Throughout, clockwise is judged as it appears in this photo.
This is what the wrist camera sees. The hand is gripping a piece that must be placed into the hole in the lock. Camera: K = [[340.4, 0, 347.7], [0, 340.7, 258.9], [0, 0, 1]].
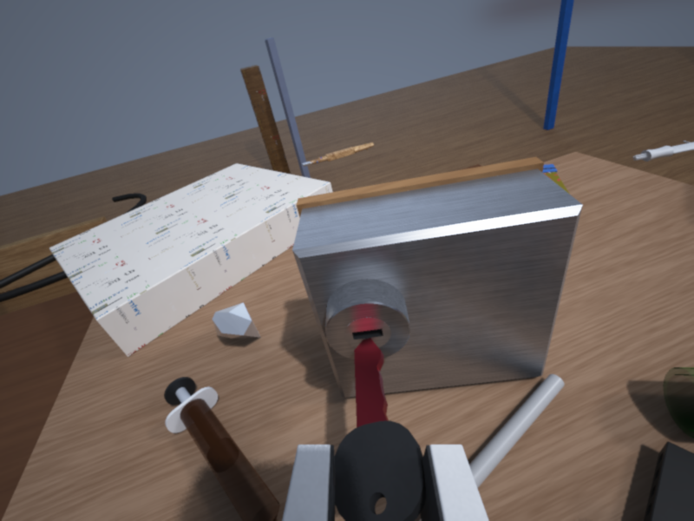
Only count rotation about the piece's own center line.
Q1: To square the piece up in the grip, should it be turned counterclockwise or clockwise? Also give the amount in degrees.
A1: clockwise, 23.5 degrees
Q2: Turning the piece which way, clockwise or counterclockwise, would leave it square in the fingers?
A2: clockwise
